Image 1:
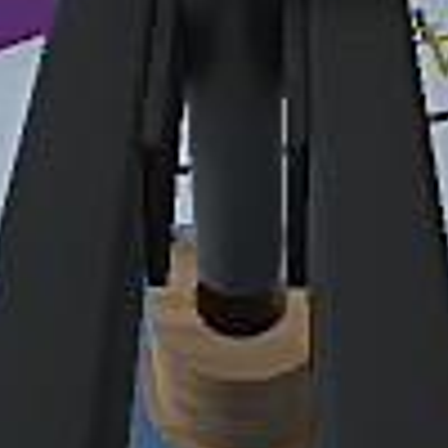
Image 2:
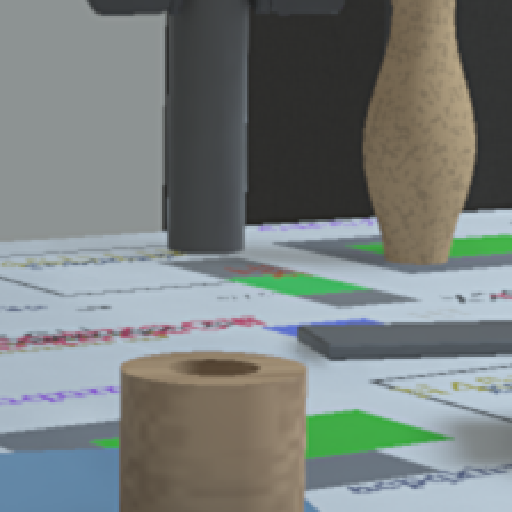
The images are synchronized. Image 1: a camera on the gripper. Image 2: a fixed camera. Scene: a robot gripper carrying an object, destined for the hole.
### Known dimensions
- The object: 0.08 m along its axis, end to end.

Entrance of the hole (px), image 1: (241,297)
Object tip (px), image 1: (238,261)
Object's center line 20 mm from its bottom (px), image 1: (235,148)
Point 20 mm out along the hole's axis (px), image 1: (236,202)
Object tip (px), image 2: (205,248)
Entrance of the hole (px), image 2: (214,367)
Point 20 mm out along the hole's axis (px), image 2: (217,201)
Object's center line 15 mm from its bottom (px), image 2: (207,124)
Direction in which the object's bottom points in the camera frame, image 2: [-0.03, 0.98, 0.18]
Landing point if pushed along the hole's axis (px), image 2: (203,362)
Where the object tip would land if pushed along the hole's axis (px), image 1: (242,324)
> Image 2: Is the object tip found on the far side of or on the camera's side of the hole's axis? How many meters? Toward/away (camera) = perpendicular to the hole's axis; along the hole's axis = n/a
0.003 m to the far side
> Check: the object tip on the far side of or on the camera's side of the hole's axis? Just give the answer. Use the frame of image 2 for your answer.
Far side
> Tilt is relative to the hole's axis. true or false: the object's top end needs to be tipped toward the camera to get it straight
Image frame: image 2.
false
